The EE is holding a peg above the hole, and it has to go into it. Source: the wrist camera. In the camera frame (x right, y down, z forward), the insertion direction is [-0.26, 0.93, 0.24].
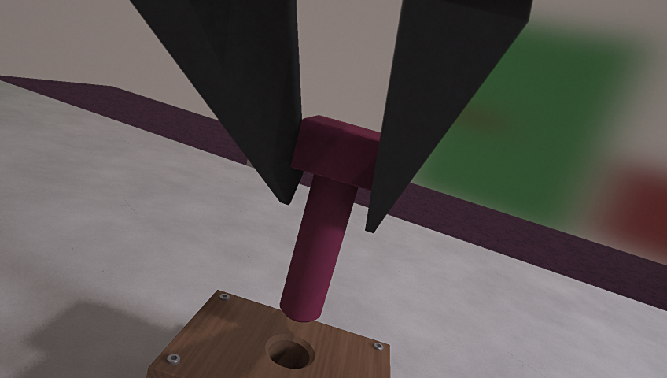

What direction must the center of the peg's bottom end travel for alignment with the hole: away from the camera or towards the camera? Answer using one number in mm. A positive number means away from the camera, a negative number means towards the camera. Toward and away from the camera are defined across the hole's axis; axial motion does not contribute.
-0.8
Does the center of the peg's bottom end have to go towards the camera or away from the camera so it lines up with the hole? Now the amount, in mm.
0.8 mm towards
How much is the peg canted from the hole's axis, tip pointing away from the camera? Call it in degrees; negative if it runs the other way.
0
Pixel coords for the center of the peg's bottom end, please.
[299, 312]
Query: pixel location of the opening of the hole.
[290, 350]
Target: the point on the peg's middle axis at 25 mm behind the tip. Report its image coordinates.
[315, 253]
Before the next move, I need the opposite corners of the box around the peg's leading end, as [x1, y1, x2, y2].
[283, 303, 314, 322]
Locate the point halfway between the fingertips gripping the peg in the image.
[333, 200]
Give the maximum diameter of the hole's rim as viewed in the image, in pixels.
42
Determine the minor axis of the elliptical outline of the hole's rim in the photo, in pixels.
27
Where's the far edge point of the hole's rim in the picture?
[293, 337]
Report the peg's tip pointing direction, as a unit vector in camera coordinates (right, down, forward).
[-0.26, 0.93, 0.24]
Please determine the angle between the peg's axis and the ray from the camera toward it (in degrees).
58
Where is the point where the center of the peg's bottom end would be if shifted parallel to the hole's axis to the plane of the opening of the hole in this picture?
[289, 348]
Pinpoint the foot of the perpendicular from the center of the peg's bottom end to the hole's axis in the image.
[300, 314]
